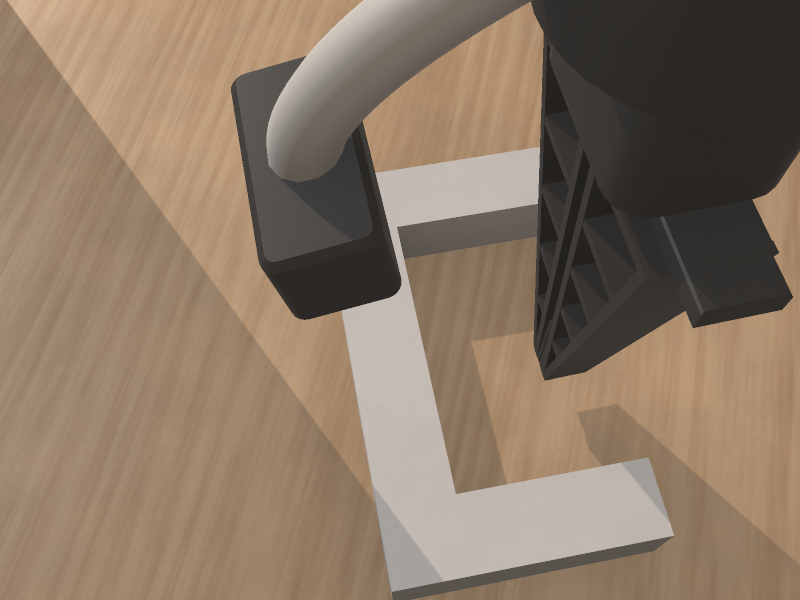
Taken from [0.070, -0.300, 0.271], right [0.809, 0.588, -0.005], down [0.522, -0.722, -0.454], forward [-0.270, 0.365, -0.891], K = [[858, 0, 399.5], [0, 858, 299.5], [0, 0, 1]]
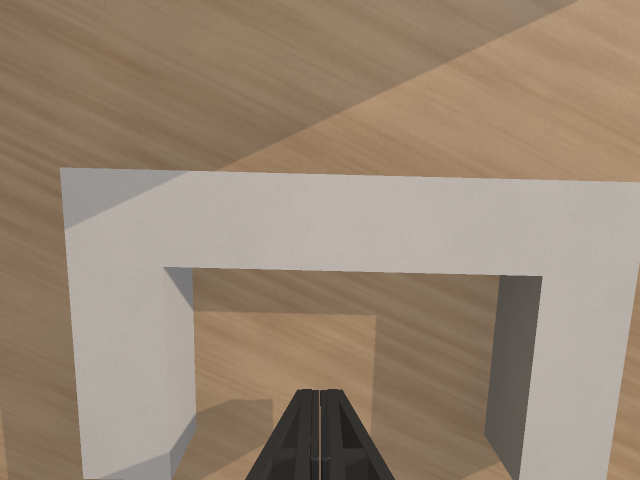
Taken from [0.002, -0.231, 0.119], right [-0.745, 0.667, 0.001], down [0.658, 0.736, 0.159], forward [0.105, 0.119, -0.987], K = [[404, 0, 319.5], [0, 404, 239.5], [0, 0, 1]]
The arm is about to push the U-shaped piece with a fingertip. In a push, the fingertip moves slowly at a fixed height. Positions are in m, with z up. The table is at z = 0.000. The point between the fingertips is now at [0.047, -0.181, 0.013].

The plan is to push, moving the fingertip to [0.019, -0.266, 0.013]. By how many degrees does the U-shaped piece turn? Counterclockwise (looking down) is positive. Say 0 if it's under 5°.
-22
